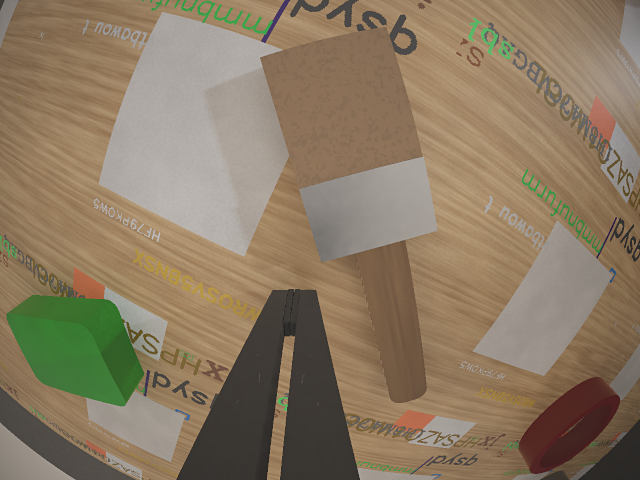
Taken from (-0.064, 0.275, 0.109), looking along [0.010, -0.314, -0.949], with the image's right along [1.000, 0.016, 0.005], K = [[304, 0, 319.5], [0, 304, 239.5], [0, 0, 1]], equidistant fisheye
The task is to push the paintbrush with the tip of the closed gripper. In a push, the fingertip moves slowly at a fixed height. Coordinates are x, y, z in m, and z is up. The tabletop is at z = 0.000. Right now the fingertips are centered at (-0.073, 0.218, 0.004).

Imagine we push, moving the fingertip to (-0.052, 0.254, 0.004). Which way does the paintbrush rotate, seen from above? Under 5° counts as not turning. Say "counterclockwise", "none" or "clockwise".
clockwise
